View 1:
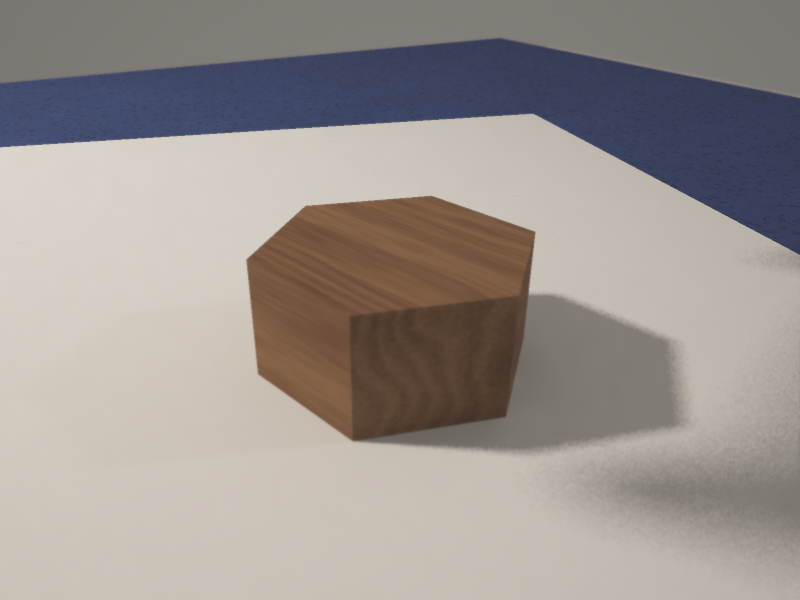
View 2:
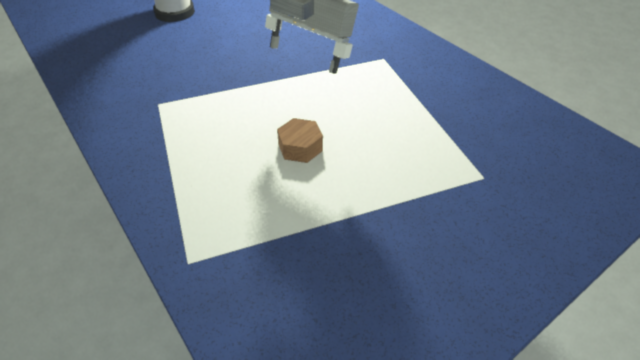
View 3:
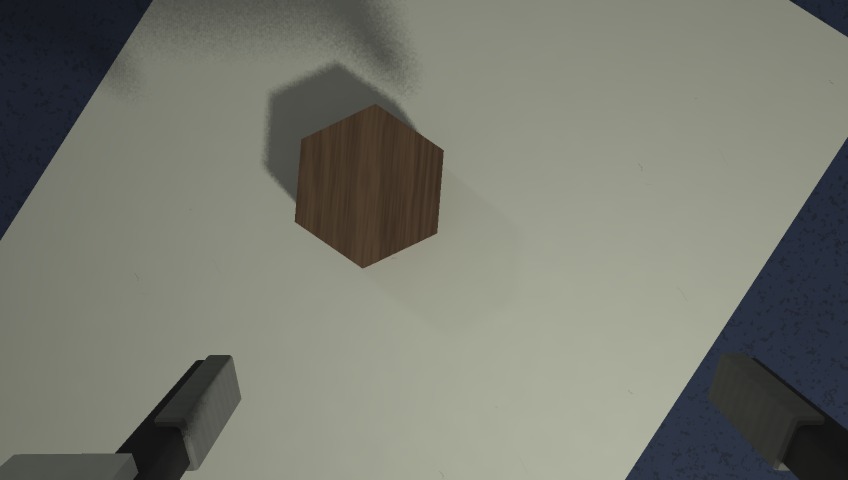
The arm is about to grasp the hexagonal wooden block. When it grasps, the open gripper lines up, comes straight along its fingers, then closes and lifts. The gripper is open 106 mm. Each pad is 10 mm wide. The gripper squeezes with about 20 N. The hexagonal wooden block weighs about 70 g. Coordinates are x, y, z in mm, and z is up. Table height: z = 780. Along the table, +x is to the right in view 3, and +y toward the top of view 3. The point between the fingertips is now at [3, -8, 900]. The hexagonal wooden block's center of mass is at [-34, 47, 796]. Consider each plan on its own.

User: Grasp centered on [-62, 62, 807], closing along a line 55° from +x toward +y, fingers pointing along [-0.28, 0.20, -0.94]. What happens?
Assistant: It slips out as the fingers close.

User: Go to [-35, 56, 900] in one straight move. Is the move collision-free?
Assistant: Yes.

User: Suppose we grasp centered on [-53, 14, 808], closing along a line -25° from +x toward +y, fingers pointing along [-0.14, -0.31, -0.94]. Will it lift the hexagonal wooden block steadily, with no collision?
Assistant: No.

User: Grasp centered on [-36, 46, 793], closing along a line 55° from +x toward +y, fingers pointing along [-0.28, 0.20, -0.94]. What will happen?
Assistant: It's held firmly, and lifts cleanly.

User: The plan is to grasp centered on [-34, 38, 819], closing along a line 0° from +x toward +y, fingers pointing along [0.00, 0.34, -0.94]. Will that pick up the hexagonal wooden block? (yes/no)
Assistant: no
